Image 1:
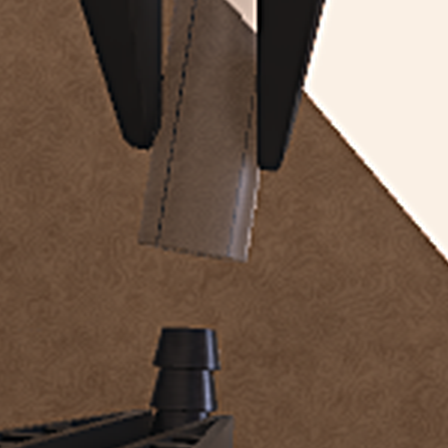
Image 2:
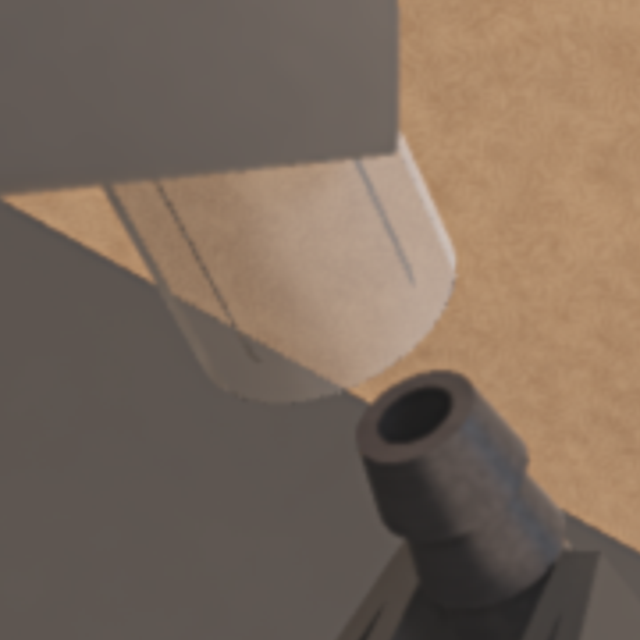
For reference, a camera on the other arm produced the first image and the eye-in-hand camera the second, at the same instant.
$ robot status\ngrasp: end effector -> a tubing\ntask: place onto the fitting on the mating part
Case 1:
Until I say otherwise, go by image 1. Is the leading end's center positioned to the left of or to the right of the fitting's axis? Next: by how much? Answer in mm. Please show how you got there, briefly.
Leading end at (192, 253), fitting at (189, 328)
Gap along the axis ≈ 11.2 mm
Pushed straight on, it lands at (187, 327)
Its miss has a component of 2.4 px left
Scale that way ≈ 6.82 px/mm
Offset = 2.4 / 6.82 = 0.4 mm
So: Left, 0.4 mm

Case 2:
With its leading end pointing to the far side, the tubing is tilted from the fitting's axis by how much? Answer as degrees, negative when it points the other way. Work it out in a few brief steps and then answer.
Leading end at (192, 253)
30 mm back along its center line: (223, 55)
If it were straight, that would be at (206, 55)
The difference has a component of 3.1 px to the near side
At about 1.74 px/mm, that's 3.1 / 1.74 = 1.8 mm
Its rear end leans asin(1.8 / 30) = 3° that way, so its leading end points to the far side
So: 3

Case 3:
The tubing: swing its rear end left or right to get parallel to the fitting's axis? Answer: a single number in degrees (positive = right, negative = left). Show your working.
Leading end at (192, 253)
30 mm back along its center line: (223, 55)
If it were straight, that would be at (206, 55)
The difference has a component of 17.1 px right
At about 6.87 px/mm, that's 17.1 / 6.87 = 2.5 mm
Its rear end leans asin(2.5 / 30) = 5° that way, so its leading end points left
So: -5

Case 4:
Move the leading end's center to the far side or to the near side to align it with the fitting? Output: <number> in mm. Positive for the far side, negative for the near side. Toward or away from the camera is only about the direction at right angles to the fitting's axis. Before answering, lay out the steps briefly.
Image 1: leading end at (192, 253), fitting at (189, 328)
Image 2: leading end at (326, 306), fitting at (414, 415)
Let g be the gap along the axis, d the offset away from image 1's camera, and s the offset to the right in image 1
s ≈ -0.4 mm
In image 1 it looks 11.2 mm out along the axis: 1.0 g - 0.03 d = 11.2
In image 2 it looks 8.1 mm out along the axis: 0.81 g + 0.52 d - 0.27 s = 8.1
Solving: g = 11.1 mm, d = -2.0 mm
So: 2.0
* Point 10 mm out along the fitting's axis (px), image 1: (194, 263)
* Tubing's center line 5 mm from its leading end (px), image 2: (295, 243)
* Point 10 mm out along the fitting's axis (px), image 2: (346, 296)
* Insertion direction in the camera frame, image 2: [0.44, 0.70, 0.56]
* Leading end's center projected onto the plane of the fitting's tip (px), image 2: (404, 440)
